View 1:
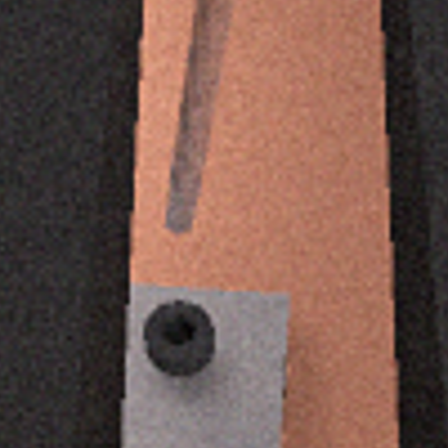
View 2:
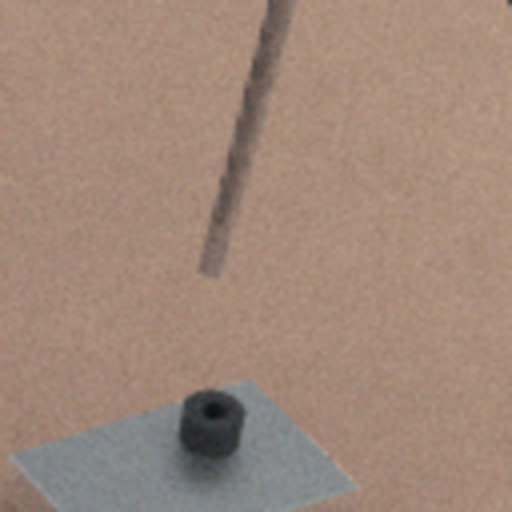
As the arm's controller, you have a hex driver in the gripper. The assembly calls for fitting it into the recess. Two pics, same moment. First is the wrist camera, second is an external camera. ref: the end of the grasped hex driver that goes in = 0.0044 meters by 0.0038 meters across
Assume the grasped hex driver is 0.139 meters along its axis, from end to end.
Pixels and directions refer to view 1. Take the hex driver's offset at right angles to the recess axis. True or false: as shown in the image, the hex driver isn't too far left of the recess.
True
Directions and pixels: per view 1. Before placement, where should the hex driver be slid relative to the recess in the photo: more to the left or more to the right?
It should be slid more to the left.
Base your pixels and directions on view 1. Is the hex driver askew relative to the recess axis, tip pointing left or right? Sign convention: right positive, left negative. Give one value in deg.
-6
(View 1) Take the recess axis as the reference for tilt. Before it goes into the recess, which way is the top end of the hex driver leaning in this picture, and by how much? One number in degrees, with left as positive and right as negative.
-6°
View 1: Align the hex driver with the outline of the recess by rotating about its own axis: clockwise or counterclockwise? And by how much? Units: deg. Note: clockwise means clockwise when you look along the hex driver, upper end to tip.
Unclear from this view: somewhere between 35° clockwise and 6° counterclockwise. A closer look or another angle would help.
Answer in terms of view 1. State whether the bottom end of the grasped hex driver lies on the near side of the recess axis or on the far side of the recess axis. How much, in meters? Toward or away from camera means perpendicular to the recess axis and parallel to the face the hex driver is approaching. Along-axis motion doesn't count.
far side, 0.0072 m
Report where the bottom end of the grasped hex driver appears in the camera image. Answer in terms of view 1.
(178, 222)
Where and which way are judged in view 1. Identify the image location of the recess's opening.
(178, 331)
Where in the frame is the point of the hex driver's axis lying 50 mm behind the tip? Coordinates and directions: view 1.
(210, 30)
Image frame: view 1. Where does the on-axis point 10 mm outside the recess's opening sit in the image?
(176, 304)
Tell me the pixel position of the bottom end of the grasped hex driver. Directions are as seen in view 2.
(209, 272)
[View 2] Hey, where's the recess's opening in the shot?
(214, 409)
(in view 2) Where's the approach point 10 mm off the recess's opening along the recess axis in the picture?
(223, 361)
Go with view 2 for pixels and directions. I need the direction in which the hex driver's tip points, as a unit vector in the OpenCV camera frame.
[-0.14, 0.78, 0.61]
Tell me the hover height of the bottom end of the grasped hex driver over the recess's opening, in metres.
0.0230 m
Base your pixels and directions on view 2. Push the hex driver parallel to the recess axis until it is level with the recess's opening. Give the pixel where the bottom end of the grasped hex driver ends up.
(190, 383)
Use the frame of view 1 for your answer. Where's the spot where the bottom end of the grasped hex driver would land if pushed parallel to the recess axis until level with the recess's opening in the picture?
(184, 288)
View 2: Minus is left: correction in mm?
4.6 mm
